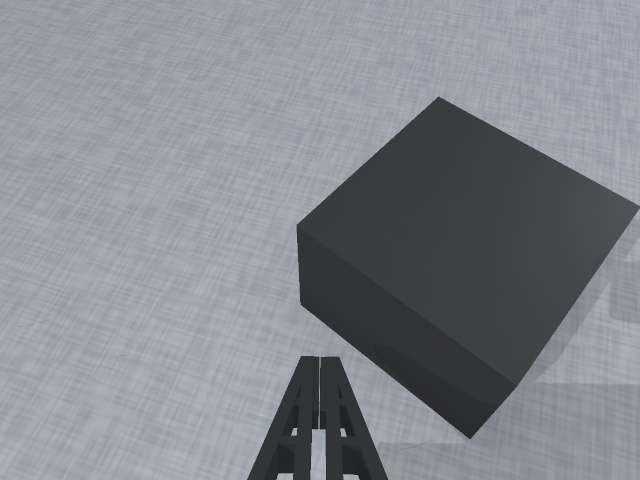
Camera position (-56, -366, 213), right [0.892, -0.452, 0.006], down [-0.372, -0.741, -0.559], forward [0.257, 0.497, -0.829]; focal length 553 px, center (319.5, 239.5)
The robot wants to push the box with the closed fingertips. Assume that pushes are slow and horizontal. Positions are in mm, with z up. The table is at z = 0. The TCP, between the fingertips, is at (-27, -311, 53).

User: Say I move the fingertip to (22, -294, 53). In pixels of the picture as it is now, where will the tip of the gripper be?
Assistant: (427, 261)

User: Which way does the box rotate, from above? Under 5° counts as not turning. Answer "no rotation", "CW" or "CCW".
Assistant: no rotation
